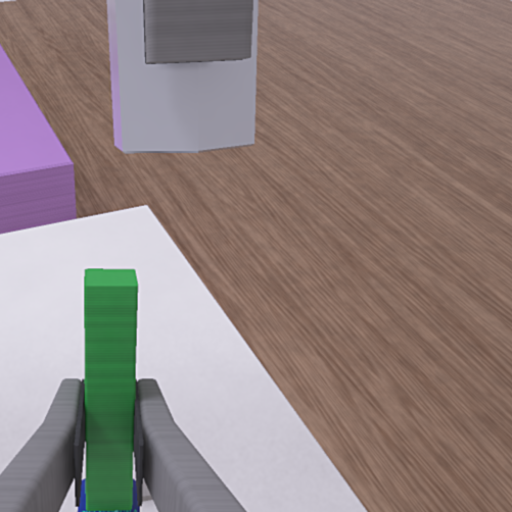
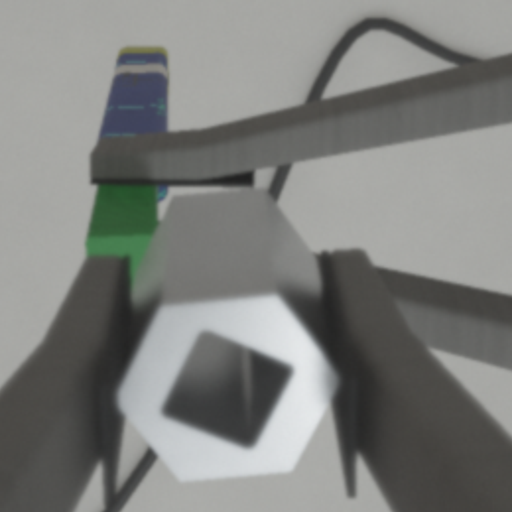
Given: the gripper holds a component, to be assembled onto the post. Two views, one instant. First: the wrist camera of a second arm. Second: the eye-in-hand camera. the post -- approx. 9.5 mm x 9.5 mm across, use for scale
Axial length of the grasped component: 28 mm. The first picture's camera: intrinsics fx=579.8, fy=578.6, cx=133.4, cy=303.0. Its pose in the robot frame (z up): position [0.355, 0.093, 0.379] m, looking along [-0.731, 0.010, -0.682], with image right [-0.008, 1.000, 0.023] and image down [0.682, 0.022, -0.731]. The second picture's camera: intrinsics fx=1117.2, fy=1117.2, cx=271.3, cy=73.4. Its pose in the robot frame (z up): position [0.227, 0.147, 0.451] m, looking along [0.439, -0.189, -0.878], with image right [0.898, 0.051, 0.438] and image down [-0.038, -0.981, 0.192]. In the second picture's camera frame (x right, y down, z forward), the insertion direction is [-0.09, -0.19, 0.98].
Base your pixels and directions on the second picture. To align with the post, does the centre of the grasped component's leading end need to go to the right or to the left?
left
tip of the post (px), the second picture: x=120, y=268
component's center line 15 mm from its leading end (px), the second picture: x=226, y=324
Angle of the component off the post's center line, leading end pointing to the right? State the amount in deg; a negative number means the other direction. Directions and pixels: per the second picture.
2.4
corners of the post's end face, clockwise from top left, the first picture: x=84, y=268, x=135, y=268, x=138, y=286, x=83, y=286
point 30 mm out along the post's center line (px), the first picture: x=112, y=100
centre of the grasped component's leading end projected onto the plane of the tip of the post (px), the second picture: x=216, y=199
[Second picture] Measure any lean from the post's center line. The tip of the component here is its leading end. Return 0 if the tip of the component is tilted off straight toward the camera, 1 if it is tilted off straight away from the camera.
0
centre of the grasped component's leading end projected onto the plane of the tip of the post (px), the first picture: x=172, y=305
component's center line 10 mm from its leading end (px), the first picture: x=180, y=71
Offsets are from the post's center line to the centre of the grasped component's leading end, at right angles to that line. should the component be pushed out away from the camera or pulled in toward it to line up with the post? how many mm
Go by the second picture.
pushed out away from the camera, 10 mm
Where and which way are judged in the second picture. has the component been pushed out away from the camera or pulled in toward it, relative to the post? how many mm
pulled in toward the camera, 10 mm
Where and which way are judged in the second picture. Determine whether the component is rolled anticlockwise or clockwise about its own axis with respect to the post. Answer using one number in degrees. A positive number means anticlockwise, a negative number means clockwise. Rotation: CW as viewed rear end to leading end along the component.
-26.0
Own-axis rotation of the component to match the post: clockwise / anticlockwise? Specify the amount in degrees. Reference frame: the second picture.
26.0° anticlockwise
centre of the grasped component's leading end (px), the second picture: x=225, y=263
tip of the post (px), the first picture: x=110, y=277
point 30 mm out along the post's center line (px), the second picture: x=109, y=365
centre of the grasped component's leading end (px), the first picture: x=181, y=146
